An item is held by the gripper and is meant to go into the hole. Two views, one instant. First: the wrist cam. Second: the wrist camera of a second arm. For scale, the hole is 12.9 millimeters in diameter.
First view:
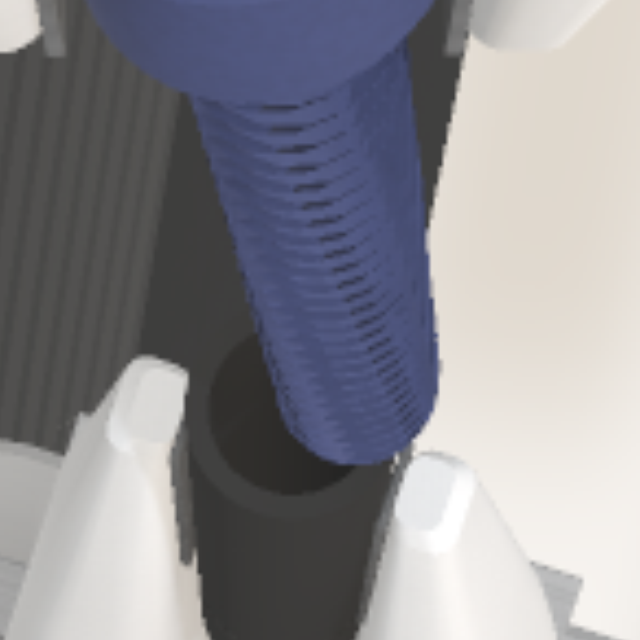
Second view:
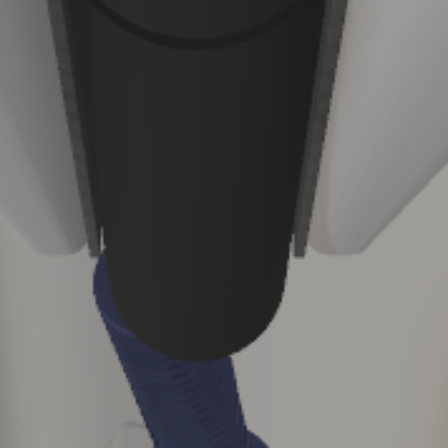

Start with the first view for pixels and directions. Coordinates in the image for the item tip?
(359, 389)
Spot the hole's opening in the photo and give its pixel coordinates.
(293, 409)
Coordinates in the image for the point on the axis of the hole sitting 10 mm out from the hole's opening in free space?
(296, 354)
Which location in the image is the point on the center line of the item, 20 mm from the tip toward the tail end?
(334, 258)
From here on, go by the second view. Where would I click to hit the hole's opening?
(197, 273)
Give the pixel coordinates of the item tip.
(150, 277)
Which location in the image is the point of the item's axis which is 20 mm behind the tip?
(181, 376)
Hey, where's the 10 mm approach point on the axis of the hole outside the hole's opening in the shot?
(197, 327)
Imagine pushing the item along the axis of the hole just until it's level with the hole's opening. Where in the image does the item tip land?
(148, 256)
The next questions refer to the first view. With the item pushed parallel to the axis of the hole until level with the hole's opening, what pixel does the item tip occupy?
(357, 407)
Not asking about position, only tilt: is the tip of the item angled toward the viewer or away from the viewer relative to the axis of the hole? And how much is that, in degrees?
toward, 1°
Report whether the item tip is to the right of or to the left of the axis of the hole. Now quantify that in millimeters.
right, 4.8 mm
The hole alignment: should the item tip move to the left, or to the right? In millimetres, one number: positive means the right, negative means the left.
-4.8
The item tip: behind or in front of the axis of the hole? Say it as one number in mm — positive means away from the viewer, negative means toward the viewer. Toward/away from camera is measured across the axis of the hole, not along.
0.5
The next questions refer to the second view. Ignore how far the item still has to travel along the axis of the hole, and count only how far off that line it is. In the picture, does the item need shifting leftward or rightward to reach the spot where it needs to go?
It needs shifting rightward.
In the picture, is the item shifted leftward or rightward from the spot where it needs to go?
It's shifted leftward.
